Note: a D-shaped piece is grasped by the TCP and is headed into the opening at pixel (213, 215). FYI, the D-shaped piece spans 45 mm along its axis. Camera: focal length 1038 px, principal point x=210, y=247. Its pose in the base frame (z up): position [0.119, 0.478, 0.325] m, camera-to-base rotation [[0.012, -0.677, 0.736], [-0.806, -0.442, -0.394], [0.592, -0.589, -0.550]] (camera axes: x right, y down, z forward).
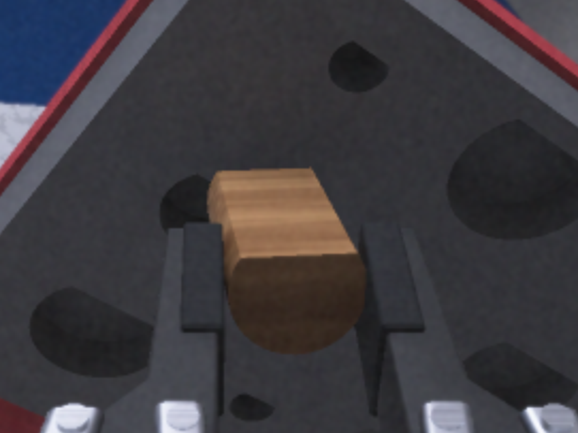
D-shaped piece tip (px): x=263, y=200
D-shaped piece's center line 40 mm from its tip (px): x=293, y=279
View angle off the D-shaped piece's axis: 21.3°
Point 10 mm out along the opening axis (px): x=213, y=244
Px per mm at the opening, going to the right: 4.3
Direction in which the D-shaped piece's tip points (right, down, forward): [-0.08, -0.38, 0.92]
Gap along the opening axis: 15.0 mm
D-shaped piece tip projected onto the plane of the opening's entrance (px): x=262, y=156
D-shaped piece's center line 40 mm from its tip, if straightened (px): x=269, y=343

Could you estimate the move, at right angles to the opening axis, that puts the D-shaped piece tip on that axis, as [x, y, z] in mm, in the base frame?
[0.0, -1.6, -20.0]

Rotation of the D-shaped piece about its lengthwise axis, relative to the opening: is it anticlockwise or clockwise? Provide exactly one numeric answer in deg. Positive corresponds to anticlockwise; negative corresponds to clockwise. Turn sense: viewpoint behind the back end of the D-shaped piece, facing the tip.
36.3

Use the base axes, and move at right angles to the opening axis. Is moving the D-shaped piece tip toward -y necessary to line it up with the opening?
Yes

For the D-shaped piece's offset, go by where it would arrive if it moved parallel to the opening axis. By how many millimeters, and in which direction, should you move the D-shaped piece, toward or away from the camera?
16.8 mm away from the camera

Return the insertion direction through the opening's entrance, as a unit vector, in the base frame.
[1.00, 0.00, 0.00]

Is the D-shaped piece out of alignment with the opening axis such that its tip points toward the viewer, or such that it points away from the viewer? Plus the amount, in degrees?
Away, 19.9°

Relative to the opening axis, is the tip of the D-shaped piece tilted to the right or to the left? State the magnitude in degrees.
Left, 5.7°

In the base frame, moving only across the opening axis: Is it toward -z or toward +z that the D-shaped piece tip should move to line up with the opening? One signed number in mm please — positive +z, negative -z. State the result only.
-20.0
